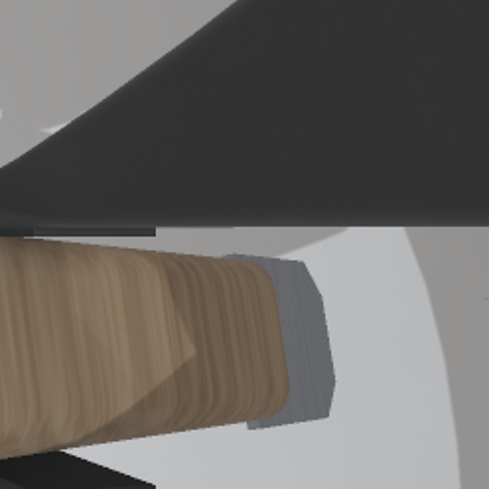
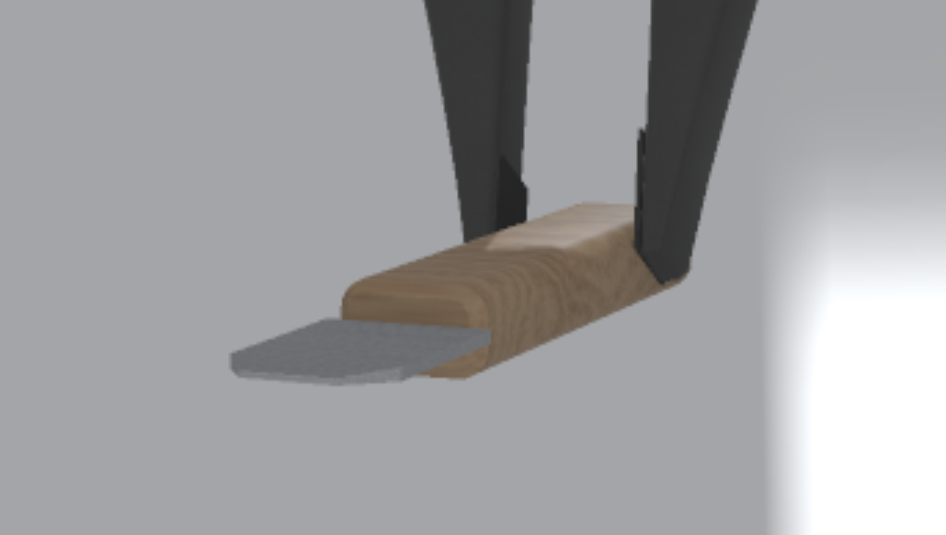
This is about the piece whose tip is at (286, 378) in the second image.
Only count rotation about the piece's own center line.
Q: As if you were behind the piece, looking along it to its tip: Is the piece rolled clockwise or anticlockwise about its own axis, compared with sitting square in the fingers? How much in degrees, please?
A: Anticlockwise, 10.4 degrees
